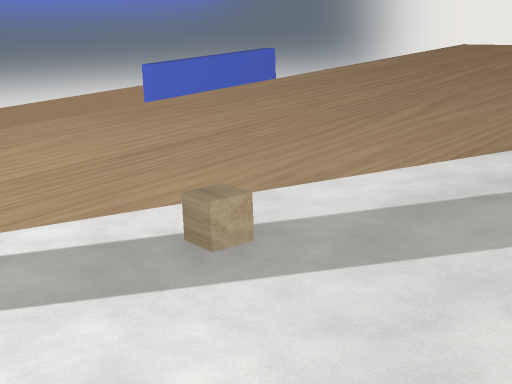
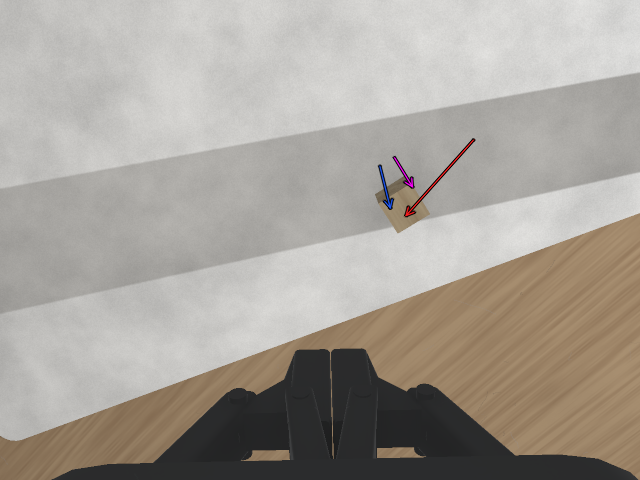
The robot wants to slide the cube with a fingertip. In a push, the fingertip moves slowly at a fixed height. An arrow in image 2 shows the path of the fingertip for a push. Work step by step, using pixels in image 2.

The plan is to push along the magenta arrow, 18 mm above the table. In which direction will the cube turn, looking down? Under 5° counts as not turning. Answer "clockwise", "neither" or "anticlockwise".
Center of mass: (401, 203)
Path: (394, 157) to (412, 186)
Looking along the push, its line passes 11 mm left of the center of mass.
Pushing on the left turns it clockwise.
Answer: clockwise
